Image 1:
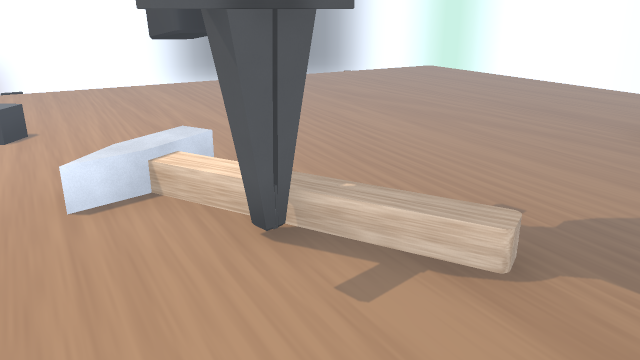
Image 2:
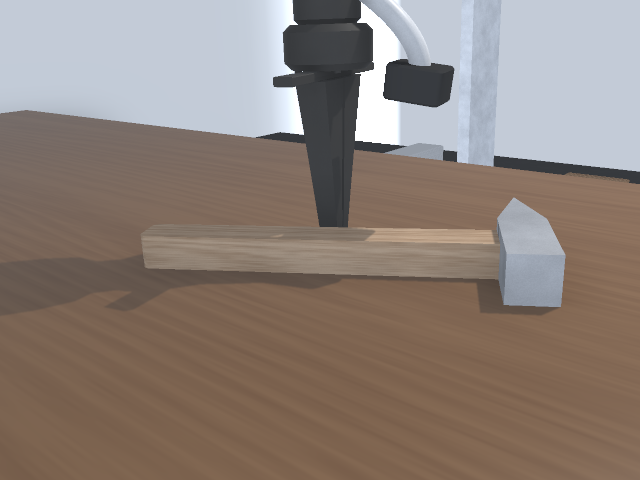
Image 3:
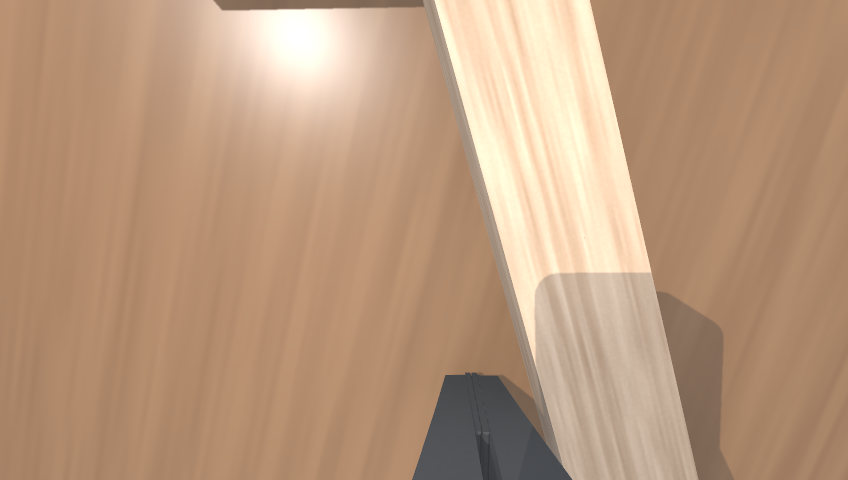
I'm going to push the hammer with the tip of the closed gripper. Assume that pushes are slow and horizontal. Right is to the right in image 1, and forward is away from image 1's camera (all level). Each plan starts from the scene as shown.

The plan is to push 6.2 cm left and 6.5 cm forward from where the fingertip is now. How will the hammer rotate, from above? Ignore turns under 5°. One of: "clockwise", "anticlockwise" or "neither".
anticlockwise

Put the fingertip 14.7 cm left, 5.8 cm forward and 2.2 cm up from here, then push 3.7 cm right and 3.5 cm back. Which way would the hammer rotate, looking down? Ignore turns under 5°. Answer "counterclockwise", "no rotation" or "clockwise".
counterclockwise

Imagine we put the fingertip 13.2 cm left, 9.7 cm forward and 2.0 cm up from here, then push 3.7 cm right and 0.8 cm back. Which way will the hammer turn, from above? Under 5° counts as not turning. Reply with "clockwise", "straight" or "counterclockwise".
straight

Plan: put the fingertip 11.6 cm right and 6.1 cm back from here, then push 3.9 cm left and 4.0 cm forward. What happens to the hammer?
It slides along with almost no turn.

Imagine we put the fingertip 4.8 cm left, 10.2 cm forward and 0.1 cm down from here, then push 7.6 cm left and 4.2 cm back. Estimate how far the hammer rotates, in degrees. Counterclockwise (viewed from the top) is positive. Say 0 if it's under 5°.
-21

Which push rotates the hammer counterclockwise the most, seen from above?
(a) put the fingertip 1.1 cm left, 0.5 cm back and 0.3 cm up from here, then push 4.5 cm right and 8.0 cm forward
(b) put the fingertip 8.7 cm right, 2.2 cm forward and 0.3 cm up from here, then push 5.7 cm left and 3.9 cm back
(a)

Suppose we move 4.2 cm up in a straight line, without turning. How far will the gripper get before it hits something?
All the way

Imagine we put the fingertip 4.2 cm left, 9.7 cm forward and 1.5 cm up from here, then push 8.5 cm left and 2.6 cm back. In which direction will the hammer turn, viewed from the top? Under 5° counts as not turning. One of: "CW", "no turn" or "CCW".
CW

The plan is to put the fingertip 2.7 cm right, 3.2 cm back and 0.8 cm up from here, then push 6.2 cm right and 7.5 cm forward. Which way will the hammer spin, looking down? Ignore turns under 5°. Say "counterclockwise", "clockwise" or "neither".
counterclockwise

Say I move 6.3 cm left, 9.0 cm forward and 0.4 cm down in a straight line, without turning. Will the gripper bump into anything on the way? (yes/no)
yes

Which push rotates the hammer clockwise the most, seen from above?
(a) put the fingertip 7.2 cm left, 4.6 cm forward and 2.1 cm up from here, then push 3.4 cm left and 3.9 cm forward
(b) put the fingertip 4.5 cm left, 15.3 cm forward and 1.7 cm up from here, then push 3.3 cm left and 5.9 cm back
(a)

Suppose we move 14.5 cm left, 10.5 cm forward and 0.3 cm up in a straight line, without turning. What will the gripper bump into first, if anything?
The hammer

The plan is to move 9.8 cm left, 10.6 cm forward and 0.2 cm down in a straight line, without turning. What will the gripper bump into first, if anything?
The hammer
